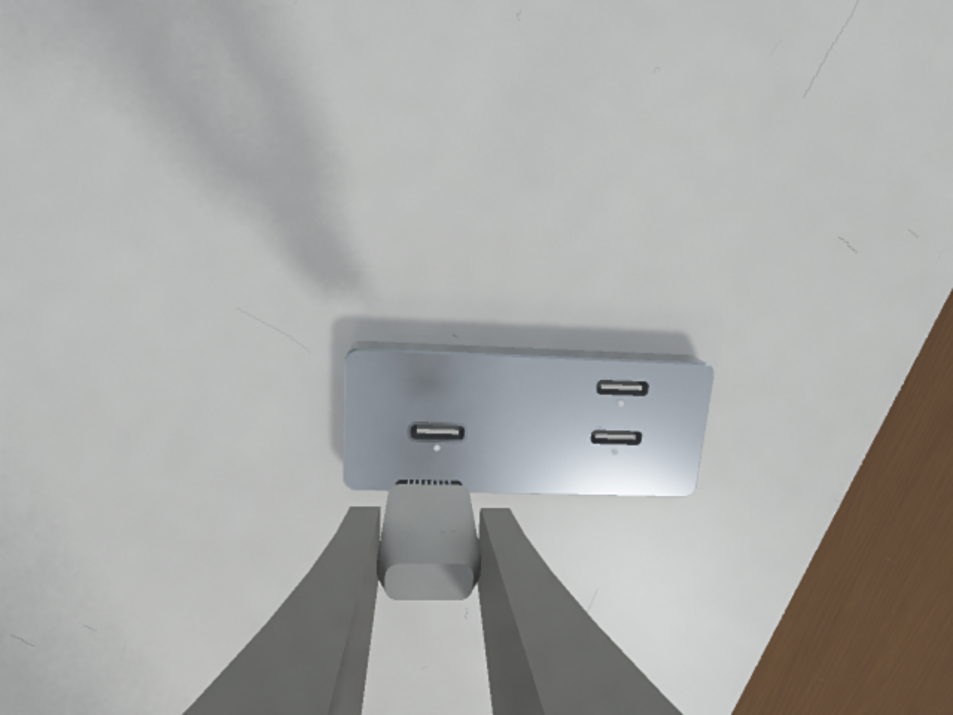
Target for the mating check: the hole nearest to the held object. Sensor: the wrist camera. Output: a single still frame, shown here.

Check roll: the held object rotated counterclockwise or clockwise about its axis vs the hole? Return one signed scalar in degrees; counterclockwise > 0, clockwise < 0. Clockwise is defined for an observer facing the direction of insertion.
1

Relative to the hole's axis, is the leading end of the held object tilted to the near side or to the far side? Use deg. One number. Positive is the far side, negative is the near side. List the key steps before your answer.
If it were straight, the held object would be seen about 26° from end-on
It's seen about 22° from end-on
Its rear end leans 26 - 22 = 4° to the near side, so its leading end points to the far side
Answer: 4

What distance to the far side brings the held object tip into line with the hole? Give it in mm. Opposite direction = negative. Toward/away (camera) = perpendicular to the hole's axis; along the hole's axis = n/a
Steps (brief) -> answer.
Leading end at [428, 487], hole at [437, 432]
Gap along the axis ≈ 45.2 mm
Pushed straight in, it lands at [427, 426]
Its miss has a component of 6.1 px to the near side
Scale that way ≈ 2.84 px/mm
Offset = 6.1 / 2.84 = 2.1 mm
Answer: 2.1

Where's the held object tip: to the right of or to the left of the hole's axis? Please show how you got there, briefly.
Leading end at [428, 487], hole at [437, 432]
Gap along the axis ≈ 45.2 mm
Pushed straight in, it lands at [427, 426]
Its miss has a component of 10.1 px left
Scale that way ≈ 3.02 px/mm
Offset = 10.1 / 3.02 = 3.3 mm
Answer: Left
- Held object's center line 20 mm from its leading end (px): [429, 520]
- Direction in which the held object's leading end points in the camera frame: [-0.08, -0.17, 0.98]
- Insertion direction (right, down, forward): [-0.09, -0.24, 0.97]
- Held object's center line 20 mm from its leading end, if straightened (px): [429, 527]
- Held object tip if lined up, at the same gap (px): [442, 494]
